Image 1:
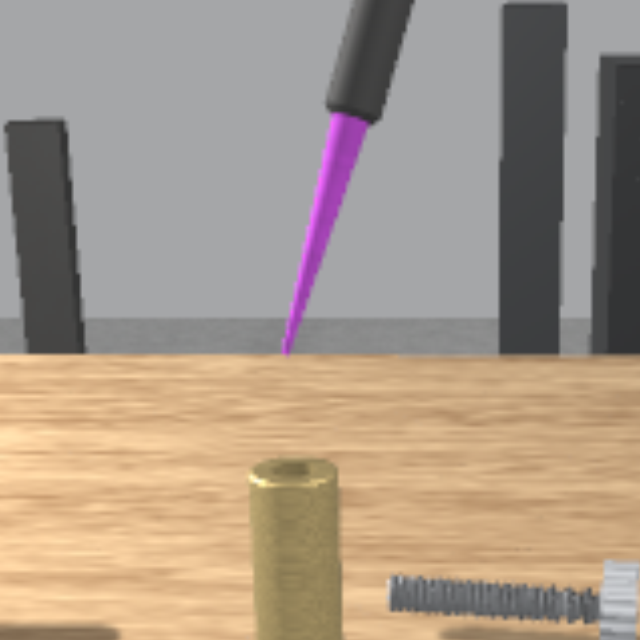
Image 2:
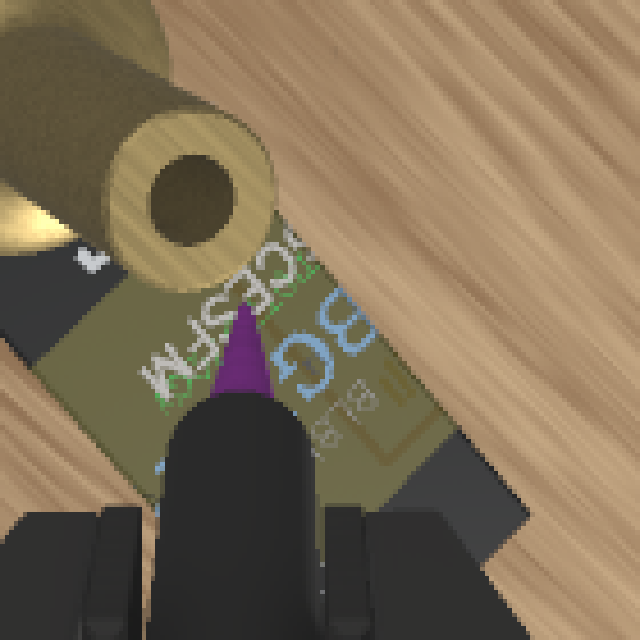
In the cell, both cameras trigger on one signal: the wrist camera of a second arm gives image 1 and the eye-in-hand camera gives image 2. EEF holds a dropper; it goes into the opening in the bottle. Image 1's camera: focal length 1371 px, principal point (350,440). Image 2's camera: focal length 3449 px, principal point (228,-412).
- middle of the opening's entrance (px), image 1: (293,469)
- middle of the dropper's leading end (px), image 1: (285,355)
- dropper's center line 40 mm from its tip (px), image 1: (360,83)
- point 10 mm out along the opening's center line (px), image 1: (290,403)
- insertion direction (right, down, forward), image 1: [0.02, 0.95, 0.30]
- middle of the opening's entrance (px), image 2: (191,200)
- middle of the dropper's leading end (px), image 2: (245,310)
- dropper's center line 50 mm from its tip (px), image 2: (237,543)
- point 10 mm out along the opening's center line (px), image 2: (242,231)
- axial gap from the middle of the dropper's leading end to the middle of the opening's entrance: 16 mm
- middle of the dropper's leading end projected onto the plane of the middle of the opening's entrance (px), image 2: (164,255)
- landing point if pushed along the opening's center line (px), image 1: (289,460)

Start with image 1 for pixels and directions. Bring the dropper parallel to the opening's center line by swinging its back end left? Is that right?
yes

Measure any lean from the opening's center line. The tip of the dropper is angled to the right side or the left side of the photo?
It is angled to the left side.

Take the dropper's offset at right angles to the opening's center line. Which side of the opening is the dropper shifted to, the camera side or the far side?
The far side, 4 mm.

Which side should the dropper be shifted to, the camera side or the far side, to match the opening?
The camera side, 4 mm.

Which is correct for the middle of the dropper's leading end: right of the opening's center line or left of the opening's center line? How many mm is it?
left, 1 mm

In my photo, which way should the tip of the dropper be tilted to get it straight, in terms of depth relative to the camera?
Away from the camera

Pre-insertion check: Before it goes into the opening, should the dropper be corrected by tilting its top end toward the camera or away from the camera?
Its top end should be tilted 12.0° toward the camera.
